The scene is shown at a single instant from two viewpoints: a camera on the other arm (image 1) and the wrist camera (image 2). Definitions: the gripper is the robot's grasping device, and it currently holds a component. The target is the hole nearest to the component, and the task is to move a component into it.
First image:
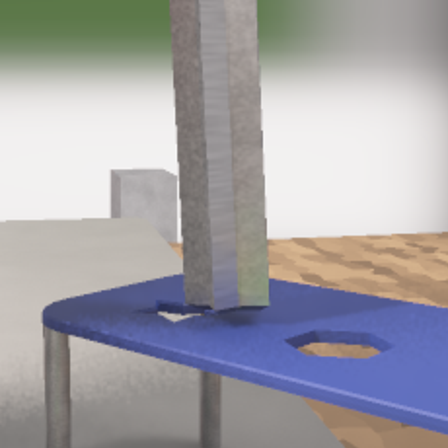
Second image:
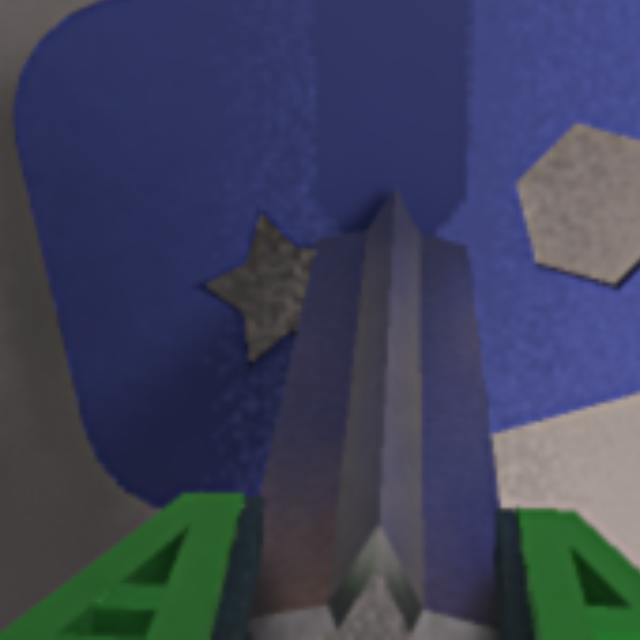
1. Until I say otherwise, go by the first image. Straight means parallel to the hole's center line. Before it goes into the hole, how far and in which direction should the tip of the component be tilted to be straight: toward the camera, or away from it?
3° away from the camera
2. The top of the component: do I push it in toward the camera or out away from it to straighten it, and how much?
In toward the camera, 3 degrees
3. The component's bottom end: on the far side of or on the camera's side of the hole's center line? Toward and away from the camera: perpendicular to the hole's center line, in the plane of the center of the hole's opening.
camera's side
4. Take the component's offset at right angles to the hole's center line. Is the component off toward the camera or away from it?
toward
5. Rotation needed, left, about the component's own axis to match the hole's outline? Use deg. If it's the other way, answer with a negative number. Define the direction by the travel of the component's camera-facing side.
-17
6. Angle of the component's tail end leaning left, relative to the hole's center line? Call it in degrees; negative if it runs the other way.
3
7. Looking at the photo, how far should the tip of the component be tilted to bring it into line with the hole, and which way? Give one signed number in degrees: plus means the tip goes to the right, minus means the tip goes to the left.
-3°
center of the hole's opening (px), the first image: (180, 309)
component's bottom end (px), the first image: (231, 307)
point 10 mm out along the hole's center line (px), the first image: (180, 258)
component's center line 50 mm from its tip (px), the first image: (218, 30)
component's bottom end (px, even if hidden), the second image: (391, 264)
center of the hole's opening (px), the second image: (280, 292)
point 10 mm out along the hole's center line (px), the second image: (278, 319)
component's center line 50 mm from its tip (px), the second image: (383, 442)
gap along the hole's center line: 2.3 mm
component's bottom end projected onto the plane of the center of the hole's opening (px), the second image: (390, 258)
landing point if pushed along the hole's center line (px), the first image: (231, 319)
